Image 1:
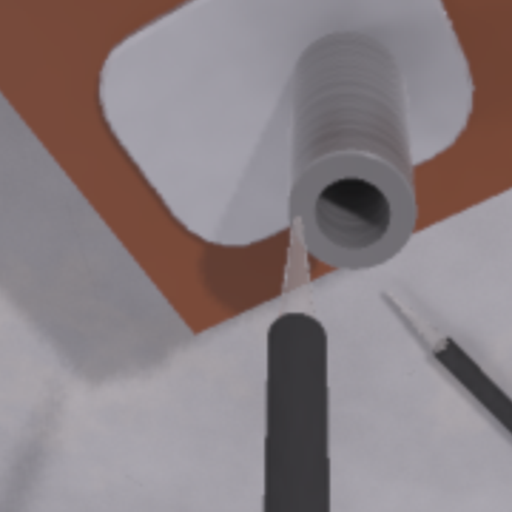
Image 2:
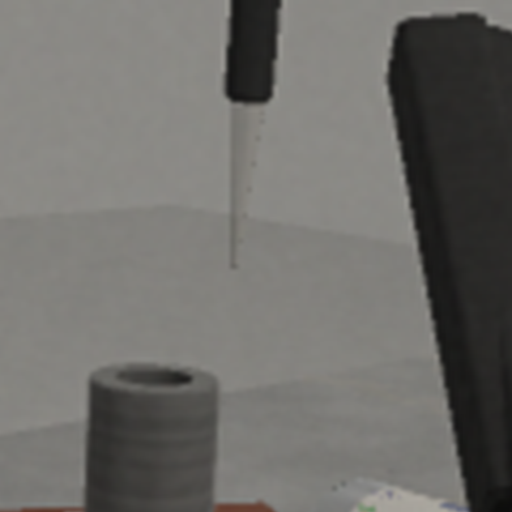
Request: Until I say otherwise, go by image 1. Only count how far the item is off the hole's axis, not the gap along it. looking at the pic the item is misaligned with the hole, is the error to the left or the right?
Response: to the left

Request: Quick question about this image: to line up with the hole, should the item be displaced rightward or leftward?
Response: It should be displaced rightward.

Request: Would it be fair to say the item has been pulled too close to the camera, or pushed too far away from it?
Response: pulled

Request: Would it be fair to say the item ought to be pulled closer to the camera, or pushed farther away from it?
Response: pushed

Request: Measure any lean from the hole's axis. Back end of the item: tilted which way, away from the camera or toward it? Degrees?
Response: Toward the camera, 2°
